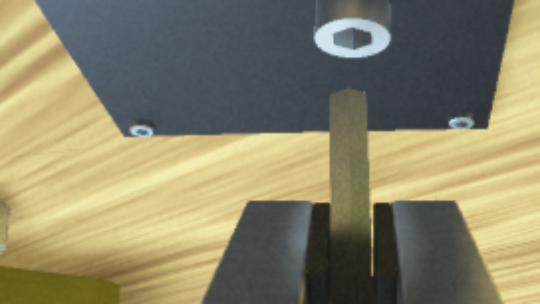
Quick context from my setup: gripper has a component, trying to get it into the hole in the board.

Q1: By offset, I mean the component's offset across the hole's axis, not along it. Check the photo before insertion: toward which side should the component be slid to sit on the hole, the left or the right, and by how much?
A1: The right, 0.6 mm
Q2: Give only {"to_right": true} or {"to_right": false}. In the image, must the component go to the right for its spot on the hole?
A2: {"to_right": true}
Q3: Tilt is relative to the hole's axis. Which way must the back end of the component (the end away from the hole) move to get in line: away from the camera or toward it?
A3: Away from the camera
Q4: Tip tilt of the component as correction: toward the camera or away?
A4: As correction, the tip should be tilted 9° toward the camera.
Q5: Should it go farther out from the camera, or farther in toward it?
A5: Farther in toward the camera, 1.2 mm.
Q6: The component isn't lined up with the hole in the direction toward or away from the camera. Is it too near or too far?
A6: Too far
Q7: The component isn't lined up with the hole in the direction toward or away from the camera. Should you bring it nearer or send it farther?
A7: Nearer
